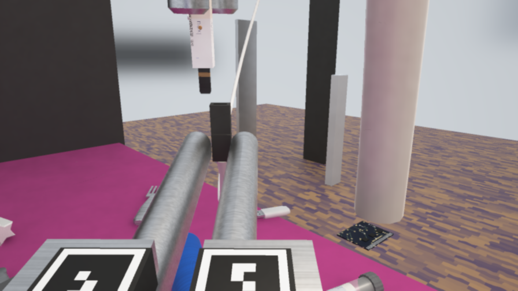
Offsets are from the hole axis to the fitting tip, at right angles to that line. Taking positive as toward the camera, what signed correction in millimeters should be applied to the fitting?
+8.9 mm

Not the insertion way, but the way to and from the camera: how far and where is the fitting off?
8.9 mm too far from the camera

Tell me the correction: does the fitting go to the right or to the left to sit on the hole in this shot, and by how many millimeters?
To the right, 5.5 millimeters

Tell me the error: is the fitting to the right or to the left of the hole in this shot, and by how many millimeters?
To the left, 5.5 millimeters

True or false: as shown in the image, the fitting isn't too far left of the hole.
False
